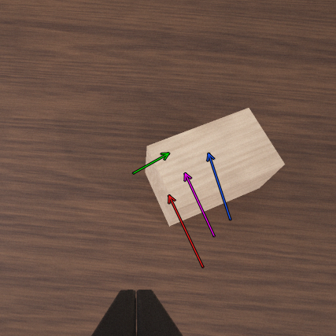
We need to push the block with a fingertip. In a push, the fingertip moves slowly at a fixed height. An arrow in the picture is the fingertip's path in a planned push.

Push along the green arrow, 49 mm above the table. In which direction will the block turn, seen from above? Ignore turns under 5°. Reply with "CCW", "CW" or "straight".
CW
